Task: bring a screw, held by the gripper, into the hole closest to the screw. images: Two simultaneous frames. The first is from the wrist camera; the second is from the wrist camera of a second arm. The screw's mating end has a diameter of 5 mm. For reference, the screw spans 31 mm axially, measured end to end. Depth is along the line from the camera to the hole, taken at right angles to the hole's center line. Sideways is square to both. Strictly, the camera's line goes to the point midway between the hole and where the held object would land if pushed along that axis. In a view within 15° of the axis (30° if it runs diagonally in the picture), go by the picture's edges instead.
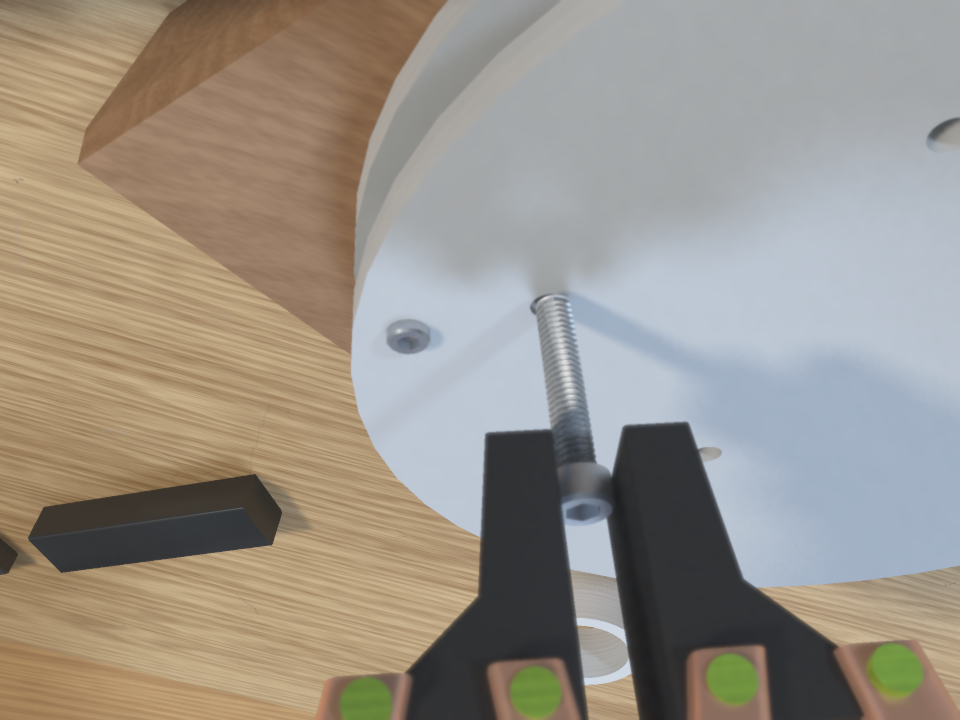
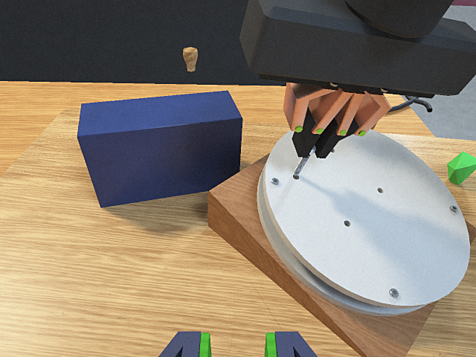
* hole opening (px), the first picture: (549, 306)
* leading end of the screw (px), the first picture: (553, 305)
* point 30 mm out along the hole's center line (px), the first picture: (570, 506)
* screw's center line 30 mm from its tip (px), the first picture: (582, 505)
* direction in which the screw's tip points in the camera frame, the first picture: [-0.07, -0.80, 0.59]
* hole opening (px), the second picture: (296, 176)
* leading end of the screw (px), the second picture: (296, 173)
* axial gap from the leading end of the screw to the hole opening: 1.6 mm
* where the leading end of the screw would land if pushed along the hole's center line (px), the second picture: (295, 174)
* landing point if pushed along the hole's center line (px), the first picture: (552, 295)
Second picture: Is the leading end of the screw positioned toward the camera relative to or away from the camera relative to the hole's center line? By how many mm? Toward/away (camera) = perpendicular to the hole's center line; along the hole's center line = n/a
away, 2.0 mm
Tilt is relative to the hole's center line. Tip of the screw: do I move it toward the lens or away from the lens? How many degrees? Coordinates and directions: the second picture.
Away from the lens, 3°
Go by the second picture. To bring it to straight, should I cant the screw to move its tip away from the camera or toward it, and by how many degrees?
Tip away from the camera, 3°
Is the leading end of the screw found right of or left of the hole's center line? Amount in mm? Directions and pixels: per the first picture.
right, 0.5 mm
